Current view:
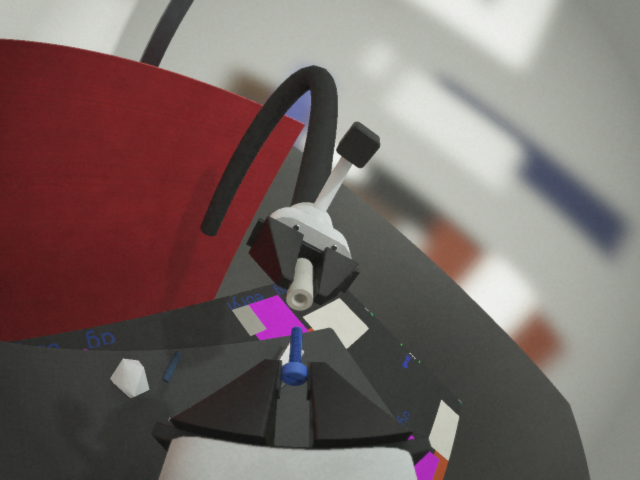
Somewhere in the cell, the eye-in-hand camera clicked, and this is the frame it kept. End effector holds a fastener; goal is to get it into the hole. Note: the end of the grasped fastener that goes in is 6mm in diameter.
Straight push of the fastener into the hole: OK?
Yes. It's lined up and straight, so guide it straight in.

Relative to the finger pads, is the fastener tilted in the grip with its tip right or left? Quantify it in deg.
0°

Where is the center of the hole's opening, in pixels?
(299, 300)

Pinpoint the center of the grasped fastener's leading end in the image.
(296, 330)

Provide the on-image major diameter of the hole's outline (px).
12

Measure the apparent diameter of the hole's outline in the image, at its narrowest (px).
9

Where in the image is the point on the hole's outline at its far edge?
(299, 304)

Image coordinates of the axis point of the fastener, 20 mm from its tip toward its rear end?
(295, 358)

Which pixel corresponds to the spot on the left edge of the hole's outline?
(293, 299)

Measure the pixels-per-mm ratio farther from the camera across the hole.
1.3

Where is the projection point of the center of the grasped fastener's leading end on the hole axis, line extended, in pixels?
(297, 329)

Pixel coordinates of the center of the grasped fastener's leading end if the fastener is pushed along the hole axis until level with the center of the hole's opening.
(298, 300)
